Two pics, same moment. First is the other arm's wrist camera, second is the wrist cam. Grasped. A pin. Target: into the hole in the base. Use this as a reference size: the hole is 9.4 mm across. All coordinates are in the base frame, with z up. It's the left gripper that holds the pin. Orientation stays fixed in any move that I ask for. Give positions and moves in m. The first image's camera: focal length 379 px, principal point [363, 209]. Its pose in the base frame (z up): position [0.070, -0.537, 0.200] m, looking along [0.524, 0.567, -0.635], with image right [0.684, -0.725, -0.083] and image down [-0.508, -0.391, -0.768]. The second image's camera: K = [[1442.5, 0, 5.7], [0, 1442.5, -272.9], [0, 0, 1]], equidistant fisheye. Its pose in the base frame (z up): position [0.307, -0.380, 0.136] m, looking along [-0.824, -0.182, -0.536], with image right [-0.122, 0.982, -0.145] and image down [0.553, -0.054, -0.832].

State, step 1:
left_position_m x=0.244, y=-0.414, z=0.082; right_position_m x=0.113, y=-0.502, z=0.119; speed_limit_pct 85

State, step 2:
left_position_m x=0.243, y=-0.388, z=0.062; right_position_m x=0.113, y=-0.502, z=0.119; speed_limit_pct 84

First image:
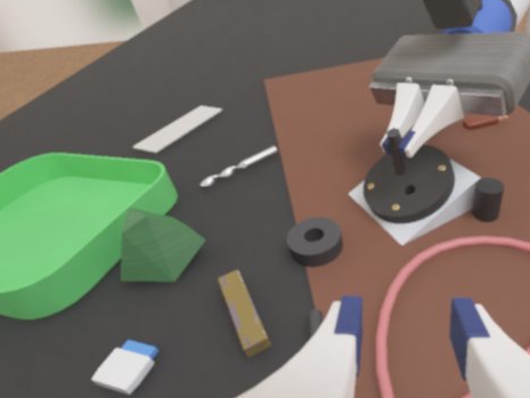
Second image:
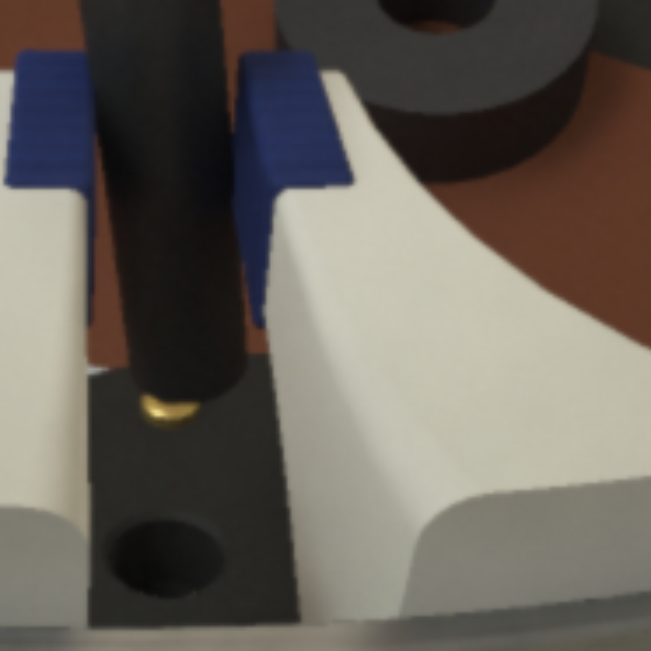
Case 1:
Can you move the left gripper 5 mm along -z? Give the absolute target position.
x=0.243, y=-0.388, z=0.057
